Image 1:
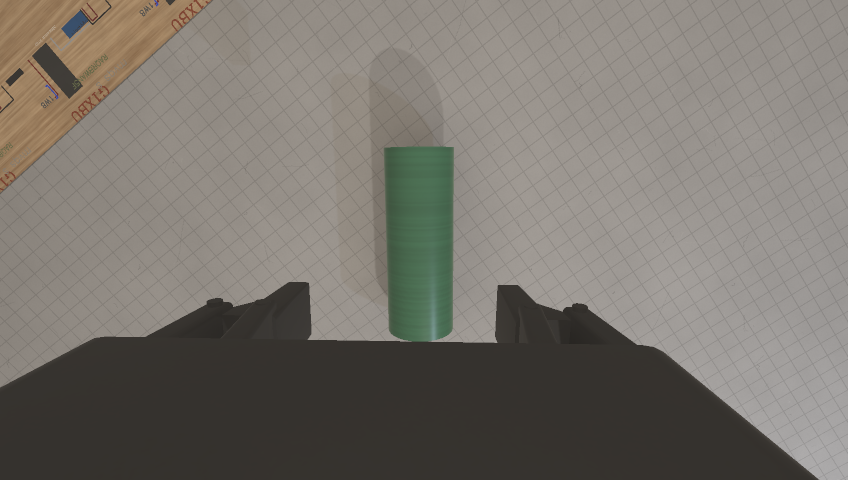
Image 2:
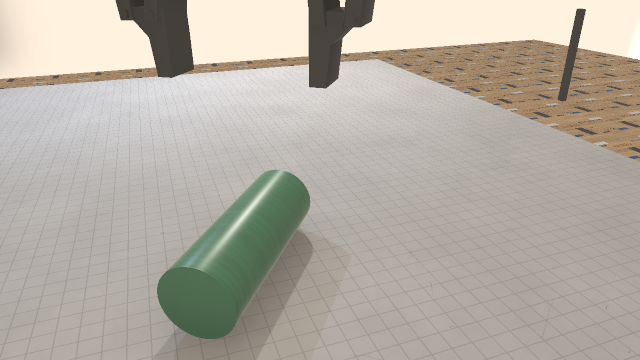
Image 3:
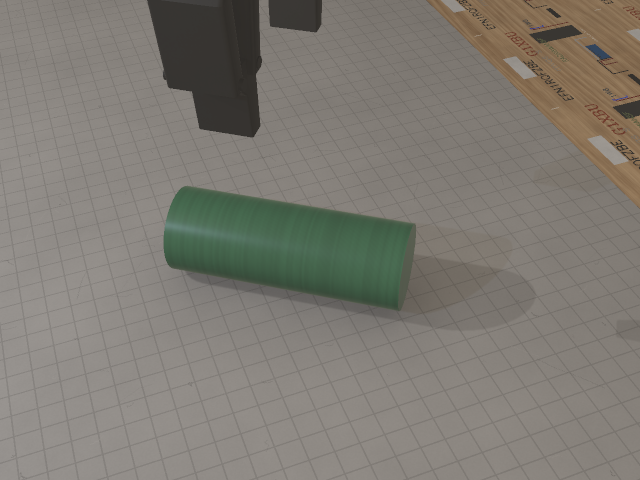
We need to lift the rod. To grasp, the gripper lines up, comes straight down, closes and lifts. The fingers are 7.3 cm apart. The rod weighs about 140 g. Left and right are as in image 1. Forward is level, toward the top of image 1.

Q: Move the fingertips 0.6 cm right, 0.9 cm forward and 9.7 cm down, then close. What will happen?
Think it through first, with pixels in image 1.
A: Open fingertips: (365, 237) and (480, 238)
Their height above the table: 1.6 cm
Way in: clear.
The fingers overlap it by 2.5 cm from their tips.
Width at the pads: 4.1 cm
Once gripped, the pads press on it head-on.
Weight: about 140 g
Center of mass: (419, 241), 0.2 cm horizontally from the middle of where it's gripped
The pads can hold that.
Answer: It's held firmly, and lifts cleanly.

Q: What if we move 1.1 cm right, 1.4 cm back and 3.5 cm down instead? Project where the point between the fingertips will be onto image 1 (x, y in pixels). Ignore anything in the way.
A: (430, 310)

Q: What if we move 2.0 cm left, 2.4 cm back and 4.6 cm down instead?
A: (372, 319)
